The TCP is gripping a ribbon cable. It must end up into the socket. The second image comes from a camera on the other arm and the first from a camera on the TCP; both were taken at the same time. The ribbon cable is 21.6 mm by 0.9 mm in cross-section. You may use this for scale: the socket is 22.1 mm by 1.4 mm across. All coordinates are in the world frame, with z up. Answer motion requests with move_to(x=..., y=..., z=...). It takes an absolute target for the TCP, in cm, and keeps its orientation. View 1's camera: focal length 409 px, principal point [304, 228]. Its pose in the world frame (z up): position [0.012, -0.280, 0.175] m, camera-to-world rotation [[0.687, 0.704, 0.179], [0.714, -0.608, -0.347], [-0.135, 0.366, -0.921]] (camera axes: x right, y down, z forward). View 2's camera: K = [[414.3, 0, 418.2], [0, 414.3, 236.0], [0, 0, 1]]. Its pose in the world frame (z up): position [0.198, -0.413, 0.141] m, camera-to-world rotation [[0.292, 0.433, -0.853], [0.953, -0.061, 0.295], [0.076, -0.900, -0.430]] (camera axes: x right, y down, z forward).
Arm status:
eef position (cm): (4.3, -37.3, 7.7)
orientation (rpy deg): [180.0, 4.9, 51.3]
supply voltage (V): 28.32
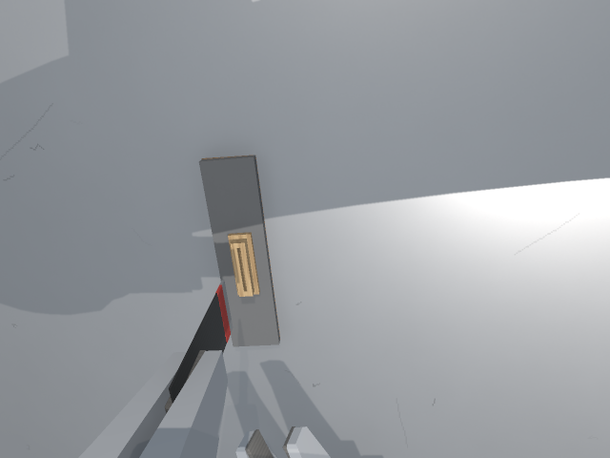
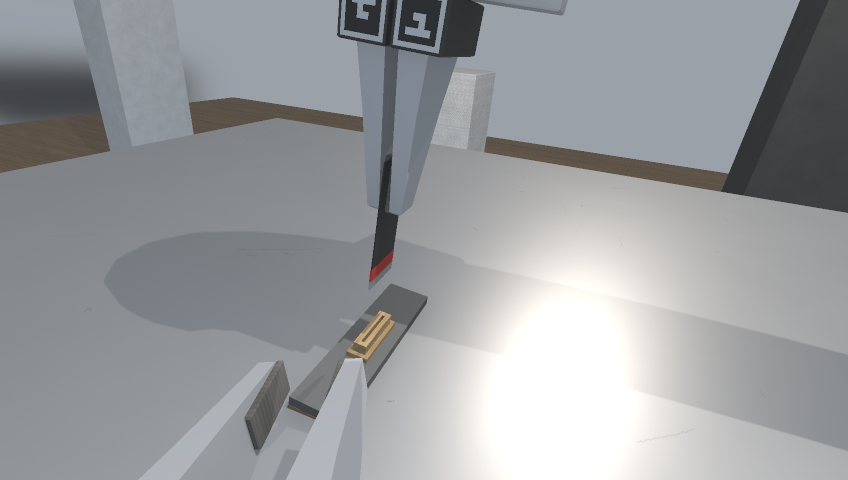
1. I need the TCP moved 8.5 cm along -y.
move_to(x=4.3, y=-45.8, z=7.7)
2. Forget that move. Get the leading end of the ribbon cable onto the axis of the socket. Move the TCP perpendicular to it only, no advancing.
move_to(x=4.3, y=-37.3, z=7.7)
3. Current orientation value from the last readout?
[180.0, 4.9, 51.3]
